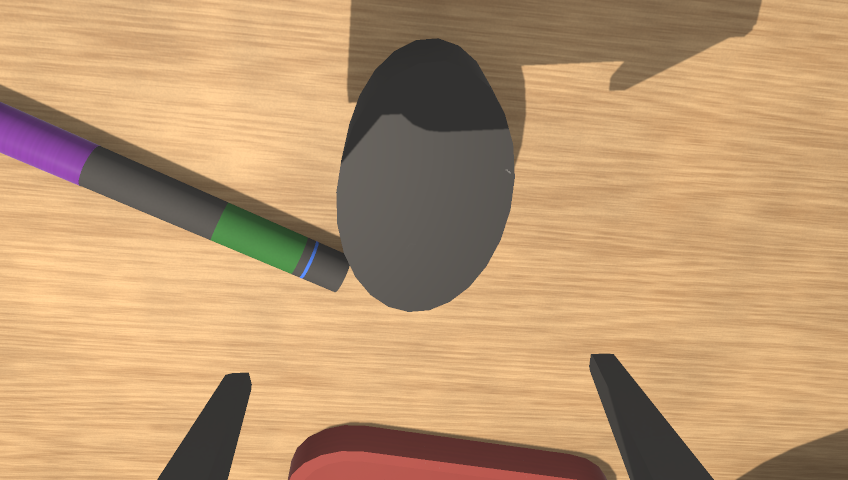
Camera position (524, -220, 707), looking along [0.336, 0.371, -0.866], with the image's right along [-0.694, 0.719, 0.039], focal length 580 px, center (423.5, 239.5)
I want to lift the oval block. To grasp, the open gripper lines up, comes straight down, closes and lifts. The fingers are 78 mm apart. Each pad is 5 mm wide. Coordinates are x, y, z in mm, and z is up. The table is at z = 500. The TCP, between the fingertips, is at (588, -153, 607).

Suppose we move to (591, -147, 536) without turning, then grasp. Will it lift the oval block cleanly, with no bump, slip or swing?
No

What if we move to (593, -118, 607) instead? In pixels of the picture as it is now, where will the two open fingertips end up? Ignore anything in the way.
(357, 458) and (662, 442)

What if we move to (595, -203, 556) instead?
(129, 171) and (411, 158)

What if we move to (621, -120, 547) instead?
(310, 359) and (527, 347)

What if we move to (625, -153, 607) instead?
(164, 459) and (476, 442)

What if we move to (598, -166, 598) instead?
(190, 349) and (515, 332)

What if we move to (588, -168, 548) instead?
(254, 220) and (507, 208)

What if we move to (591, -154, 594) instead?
(253, 345) and (564, 329)
